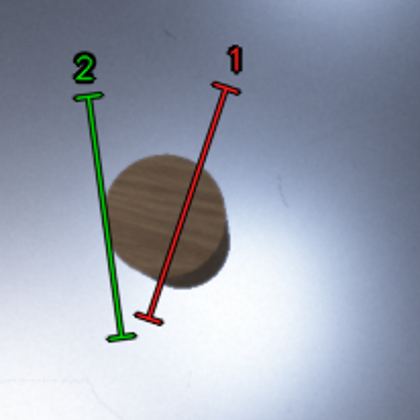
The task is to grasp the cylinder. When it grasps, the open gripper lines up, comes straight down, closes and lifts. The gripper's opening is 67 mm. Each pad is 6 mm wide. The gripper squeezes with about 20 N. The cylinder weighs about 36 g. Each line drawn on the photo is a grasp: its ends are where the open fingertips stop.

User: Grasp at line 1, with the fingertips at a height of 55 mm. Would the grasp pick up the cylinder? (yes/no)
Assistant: yes
